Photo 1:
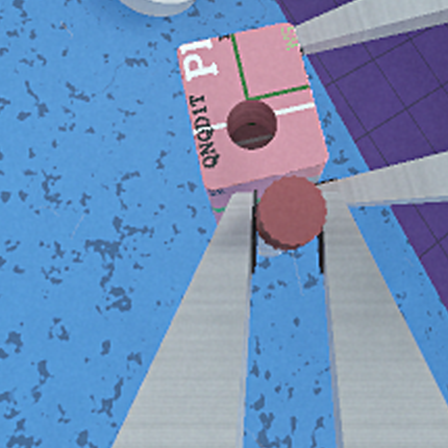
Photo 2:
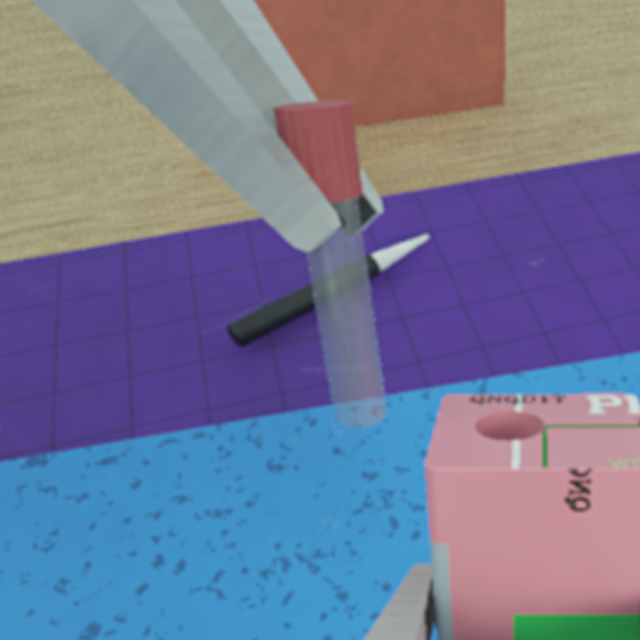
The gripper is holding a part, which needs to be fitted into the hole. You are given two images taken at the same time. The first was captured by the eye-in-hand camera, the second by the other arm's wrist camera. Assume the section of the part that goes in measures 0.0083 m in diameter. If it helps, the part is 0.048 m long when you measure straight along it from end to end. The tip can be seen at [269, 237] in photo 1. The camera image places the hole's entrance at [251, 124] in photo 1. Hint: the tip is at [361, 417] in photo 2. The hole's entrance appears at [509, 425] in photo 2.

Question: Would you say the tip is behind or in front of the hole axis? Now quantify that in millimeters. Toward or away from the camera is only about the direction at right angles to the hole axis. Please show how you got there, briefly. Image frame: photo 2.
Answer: Photo 2: tip at [361, 417], hole at [509, 425]
Photo 1: tip at [269, 237], hole at [251, 124]
Let g be the gap along the axis, d the offset away from photo 2's camera, and s the offset to the right in photo 2
s ≈ -23.8 mm
In photo 2 it looks 1.7 mm out along the axis: 0.9 g + 0.43 d + 0.04 s = 1.7
In photo 1 it looks 3.4 mm across the axis (right is positive): -0.94 d - 0.35 s = 3.4
Solving: g = 0.4 mm, d = 5.2 mm
Answer: Behind, 5.2 mm
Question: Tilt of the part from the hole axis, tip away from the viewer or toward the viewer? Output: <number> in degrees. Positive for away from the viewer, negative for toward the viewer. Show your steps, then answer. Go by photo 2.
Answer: If it were straight, the part would be seen about 66° from end-on
It's seen about 64° from end-on
Its rear end leans 66 - 64 = 2° toward the viewer, so its tip points away from the viewer
Answer: 2
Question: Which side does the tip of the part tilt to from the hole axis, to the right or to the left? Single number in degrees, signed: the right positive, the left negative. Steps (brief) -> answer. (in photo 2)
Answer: Tip at [361, 417]
30 mm back along its center line: [333, 236]
If it were straight, that would be at [343, 234]
The difference has a component of 9.9 px to the left
At about 6.91 px/mm, that's 9.9 / 6.91 = 1.4 mm
Its rear end leans asin(1.4 / 30) = 3° that way, so its tip points to the right
Answer: 3
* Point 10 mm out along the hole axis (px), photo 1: [251, 112]
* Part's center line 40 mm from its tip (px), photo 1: [287, 216]
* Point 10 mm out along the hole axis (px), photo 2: [509, 367]
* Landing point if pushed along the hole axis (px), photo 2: [362, 420]
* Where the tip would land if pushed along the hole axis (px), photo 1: [268, 237]
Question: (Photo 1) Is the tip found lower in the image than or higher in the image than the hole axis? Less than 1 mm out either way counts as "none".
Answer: Lower
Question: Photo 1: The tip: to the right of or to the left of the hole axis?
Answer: Right
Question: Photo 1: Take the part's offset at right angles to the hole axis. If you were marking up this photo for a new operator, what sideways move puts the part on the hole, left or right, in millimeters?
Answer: Left, 3.8 mm
